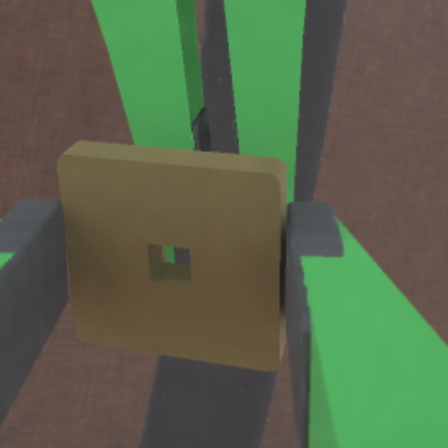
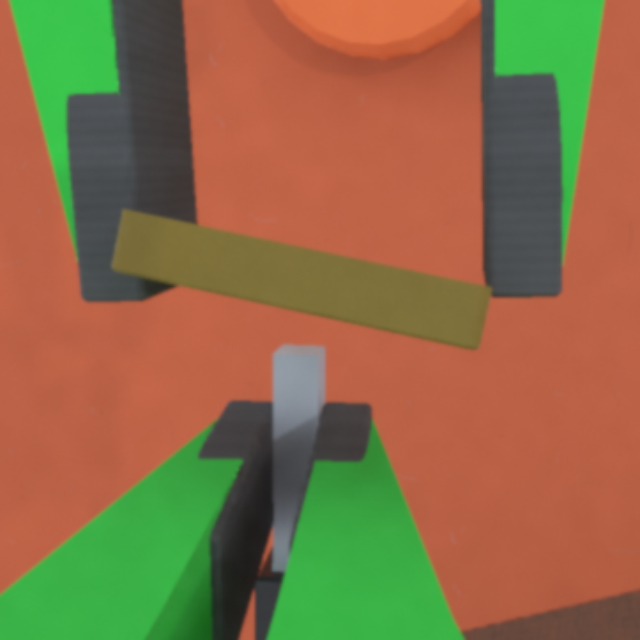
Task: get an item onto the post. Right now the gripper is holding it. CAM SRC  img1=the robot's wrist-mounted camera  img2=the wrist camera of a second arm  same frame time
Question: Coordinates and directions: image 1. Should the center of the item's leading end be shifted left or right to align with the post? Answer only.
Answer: Right
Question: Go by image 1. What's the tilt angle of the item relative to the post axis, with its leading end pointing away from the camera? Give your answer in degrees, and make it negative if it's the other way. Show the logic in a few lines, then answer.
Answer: Leading end at (181, 246)
10 mm back along its center line: (161, 278)
If it were straight, that would be at (172, 272)
The difference has a component of 8.6 px away from the camera
At about 5.66 px/mm, that's 8.6 / 5.66 = 1.5 mm
Its rear end leans asin(1.5 / 10) = 9° that way, so its leading end points towards the camera
Final answer: -9
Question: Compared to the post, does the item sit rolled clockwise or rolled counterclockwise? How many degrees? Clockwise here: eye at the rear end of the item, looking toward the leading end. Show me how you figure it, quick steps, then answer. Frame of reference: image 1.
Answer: Across its leading end, its midline runs from (82, 234) to (286, 258)
Matched to the post, that would run from (83, 236) to (286, 256)
So it's rolled about 1° clockwise
Final answer: Clockwise, 1°
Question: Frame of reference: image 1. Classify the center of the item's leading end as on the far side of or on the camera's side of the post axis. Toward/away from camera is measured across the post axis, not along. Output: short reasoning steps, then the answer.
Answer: Image 1: leading end at (181, 246), post at (230, 336)
Image 2: leading end at (320, 303), post at (300, 350)
Let g be the gap along the axis, d the offset away from image 1's camera, and s the offset to the right in image 1
s ≈ -12.5 mm
In image 1 it looks -13.5 mm out along the axis: 0.53 g + 0.84 d + 0.07 s = -13.5
In image 2 it looks 5.5 mm out along the axis: 0.98 g + 0.19 d + 0.09 s = 5.5
Solving: g = 11.0 mm, d = -22.0 mm
Final answer: Camera's side
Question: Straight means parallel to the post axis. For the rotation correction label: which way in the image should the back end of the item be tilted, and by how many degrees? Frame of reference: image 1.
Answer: Right, 9°
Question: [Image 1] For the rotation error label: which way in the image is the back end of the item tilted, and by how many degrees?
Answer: Left, 9°
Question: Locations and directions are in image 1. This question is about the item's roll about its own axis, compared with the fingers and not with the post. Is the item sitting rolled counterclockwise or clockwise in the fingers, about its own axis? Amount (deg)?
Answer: Counterclockwise, 1°
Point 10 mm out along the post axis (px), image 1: (225, 366)
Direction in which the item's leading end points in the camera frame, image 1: [0.24, -0.33, 0.91]
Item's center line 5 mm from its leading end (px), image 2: (329, 262)
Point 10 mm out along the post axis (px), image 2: (300, 285)
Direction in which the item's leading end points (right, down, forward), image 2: [-0.21, 0.98, 0.03]
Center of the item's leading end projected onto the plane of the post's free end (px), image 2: (319, 393)
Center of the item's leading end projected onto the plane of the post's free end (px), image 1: (190, 220)
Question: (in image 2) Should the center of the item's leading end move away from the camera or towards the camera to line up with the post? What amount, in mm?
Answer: Away, 25.0 mm
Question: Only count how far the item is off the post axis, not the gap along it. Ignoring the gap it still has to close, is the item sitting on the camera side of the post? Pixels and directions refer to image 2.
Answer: Yes
